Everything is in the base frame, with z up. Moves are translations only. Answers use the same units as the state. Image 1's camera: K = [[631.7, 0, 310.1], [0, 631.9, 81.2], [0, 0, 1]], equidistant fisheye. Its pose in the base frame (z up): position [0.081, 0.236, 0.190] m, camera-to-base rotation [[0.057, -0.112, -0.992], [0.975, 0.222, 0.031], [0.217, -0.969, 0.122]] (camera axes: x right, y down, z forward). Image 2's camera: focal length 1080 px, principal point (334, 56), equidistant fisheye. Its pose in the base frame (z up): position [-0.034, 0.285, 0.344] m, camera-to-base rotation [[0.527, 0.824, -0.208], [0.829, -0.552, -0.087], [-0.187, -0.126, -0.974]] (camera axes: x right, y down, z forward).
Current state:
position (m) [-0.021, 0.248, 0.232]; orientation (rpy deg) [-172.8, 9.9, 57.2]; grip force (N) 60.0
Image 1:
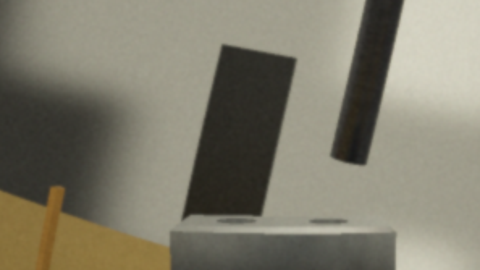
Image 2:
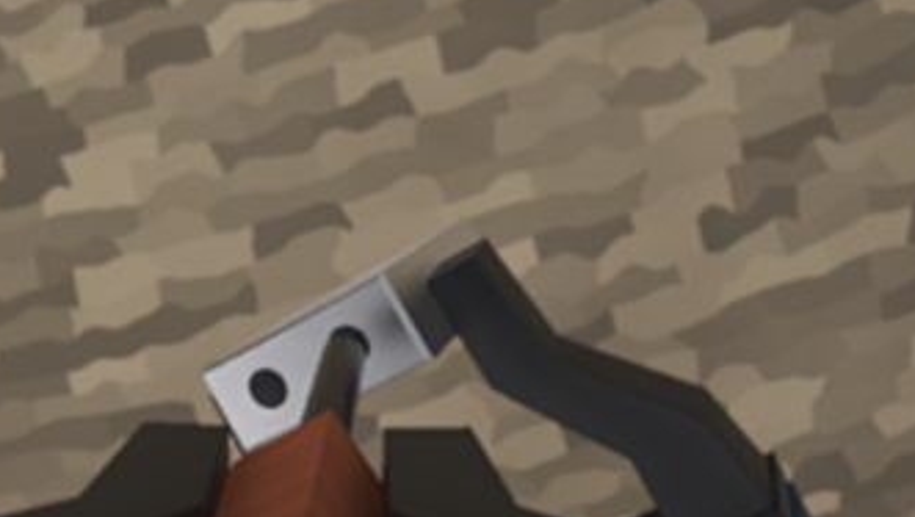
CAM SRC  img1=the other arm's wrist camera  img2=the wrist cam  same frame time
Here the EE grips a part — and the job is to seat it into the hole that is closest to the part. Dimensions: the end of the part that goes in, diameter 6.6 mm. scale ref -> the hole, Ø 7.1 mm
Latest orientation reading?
[-172.8, 9.9, 57.2]
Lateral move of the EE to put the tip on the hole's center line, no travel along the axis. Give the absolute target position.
[-0.021, 0.245, 0.231]
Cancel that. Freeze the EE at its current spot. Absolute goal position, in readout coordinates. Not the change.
[-0.021, 0.248, 0.232]
